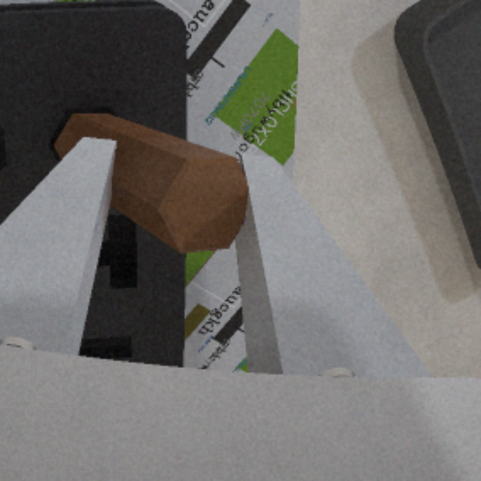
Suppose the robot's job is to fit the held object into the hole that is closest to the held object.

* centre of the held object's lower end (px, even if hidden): (88, 144)
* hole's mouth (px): (90, 143)
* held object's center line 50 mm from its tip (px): (164, 183)
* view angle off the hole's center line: 18 deg
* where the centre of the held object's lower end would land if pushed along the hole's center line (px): (87, 140)
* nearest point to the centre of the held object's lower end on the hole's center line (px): (91, 148)
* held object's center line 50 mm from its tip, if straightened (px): (103, 220)
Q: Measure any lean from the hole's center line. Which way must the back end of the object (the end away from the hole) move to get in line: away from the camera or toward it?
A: Away from the camera
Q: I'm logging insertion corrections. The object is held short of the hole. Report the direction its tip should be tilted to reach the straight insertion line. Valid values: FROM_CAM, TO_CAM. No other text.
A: TO_CAM
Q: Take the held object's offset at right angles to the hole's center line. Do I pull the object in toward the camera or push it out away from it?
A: Push it out away from the camera, 1.3 mm.
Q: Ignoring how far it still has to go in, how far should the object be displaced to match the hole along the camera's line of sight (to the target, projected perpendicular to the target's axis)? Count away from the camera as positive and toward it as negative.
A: +1.3 mm
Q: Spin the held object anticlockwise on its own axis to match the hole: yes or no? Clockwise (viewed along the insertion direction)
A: yes
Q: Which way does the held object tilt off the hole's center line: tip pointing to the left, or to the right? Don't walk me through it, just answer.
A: left
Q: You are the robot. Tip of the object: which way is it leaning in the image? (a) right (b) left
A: b
